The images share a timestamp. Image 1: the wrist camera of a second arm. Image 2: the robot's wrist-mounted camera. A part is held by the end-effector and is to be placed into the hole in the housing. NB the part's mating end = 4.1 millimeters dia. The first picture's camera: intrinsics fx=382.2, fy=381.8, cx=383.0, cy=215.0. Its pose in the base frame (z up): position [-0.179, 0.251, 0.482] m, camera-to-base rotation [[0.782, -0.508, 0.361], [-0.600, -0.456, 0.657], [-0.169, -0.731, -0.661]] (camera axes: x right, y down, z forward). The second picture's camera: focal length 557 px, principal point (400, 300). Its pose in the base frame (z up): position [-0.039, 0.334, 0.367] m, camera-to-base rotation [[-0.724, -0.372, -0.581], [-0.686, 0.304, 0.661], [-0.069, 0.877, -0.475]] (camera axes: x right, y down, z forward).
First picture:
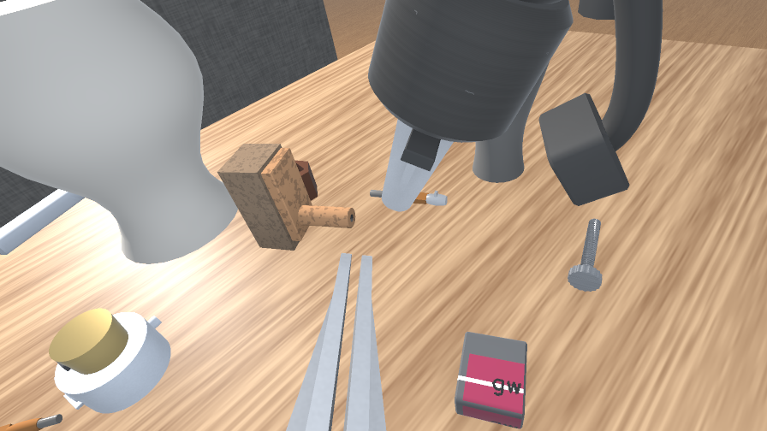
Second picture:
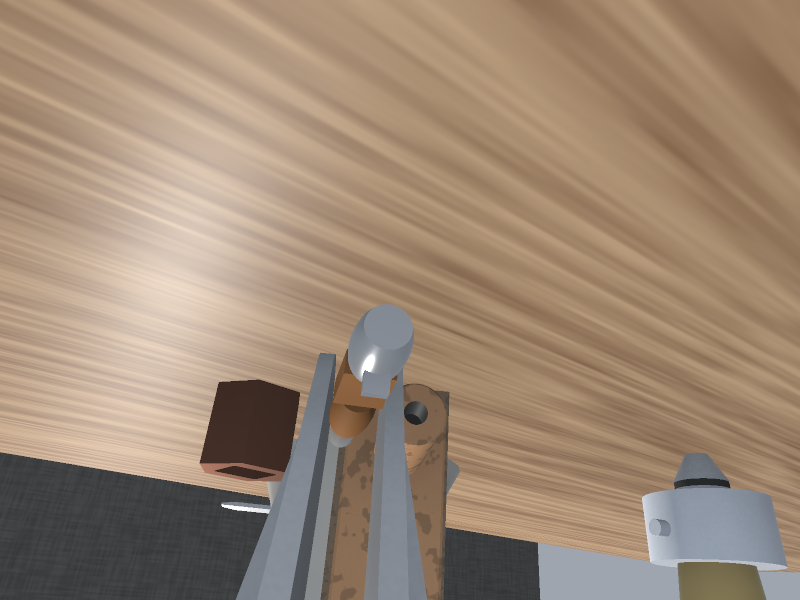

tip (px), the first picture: (371, 193)
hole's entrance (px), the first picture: (351, 218)
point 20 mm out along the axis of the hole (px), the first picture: (384, 219)
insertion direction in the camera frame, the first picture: [-0.95, -0.05, 0.30]
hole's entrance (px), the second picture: (415, 412)
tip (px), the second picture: (340, 435)
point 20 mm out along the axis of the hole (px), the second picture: (431, 377)
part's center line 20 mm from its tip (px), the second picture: (355, 401)
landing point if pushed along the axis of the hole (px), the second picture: (340, 448)
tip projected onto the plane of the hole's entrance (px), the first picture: (355, 192)

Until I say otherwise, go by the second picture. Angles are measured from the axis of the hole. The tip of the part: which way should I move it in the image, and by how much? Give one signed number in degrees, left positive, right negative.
-5°

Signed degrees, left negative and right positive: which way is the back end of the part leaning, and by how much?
+5°

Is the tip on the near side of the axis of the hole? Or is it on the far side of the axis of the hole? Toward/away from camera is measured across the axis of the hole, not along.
near side

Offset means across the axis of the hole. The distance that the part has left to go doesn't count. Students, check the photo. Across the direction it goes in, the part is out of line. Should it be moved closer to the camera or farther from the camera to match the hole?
Farther
